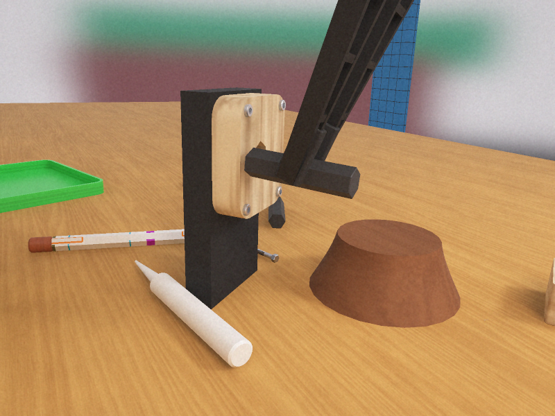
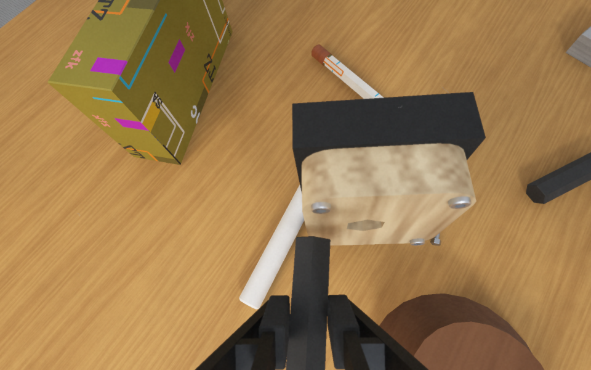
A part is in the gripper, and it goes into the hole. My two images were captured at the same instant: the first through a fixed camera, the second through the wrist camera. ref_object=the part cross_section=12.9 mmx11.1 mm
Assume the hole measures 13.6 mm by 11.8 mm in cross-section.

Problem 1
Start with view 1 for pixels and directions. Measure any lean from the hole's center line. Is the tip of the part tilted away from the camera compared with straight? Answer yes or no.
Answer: yes
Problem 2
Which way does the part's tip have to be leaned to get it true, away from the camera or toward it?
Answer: Toward
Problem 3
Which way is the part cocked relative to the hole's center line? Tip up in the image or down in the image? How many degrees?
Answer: Up, 4°
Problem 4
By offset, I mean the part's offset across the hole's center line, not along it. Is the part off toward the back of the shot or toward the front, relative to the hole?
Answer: Toward the front
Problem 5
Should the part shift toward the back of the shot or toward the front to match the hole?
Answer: Toward the back
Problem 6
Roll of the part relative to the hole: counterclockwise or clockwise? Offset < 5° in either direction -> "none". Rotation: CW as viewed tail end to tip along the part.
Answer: none
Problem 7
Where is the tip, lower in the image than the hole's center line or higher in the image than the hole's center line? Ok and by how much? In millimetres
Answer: Lower, 3.5 mm
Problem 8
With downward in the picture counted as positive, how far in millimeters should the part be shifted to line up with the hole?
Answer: -3.5 mm
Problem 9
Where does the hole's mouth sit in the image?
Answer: [260, 155]
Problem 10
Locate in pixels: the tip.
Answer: [251, 161]
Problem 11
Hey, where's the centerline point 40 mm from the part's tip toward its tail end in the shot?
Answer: [336, 179]
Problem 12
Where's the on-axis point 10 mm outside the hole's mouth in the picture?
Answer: [279, 157]
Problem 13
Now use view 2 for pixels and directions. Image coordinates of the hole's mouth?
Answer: [365, 225]
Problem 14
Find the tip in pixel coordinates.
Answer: [313, 239]
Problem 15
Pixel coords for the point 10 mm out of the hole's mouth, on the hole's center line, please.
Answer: [368, 255]
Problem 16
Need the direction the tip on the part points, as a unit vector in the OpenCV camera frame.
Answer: [0.08, -0.94, 0.34]
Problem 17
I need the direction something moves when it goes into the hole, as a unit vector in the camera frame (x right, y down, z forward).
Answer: [-0.01, -0.92, 0.39]
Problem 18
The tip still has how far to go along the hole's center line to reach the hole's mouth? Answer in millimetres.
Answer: 4.3 mm
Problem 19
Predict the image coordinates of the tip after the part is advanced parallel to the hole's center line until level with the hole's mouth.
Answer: [312, 227]
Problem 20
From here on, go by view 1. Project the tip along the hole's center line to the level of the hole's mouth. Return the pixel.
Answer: [242, 160]
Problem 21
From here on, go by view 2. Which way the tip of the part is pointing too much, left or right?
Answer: It points too much to the right.
